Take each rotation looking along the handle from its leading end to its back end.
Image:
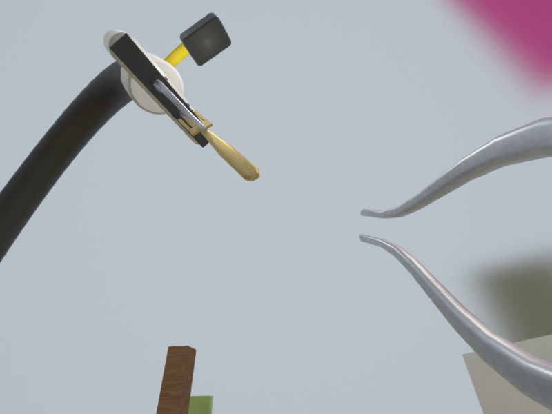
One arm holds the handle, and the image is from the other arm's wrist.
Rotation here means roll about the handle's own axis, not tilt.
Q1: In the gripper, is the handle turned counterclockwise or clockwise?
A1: clockwise
